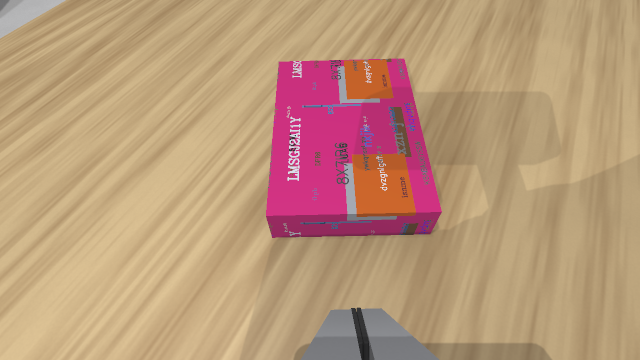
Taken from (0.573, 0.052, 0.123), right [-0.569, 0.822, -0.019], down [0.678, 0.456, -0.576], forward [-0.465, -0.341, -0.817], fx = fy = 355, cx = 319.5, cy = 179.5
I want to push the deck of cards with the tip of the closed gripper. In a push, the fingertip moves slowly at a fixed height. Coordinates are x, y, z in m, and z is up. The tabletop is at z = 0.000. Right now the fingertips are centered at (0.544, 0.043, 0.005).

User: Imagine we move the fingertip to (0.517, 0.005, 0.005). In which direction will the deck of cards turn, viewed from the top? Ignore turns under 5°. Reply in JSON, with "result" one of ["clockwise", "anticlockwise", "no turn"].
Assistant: {"result": "clockwise"}

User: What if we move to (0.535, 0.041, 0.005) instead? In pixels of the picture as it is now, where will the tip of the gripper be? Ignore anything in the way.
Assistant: (365, 293)

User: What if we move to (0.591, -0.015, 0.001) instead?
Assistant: (124, 340)

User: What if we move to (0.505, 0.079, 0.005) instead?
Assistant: (507, 282)
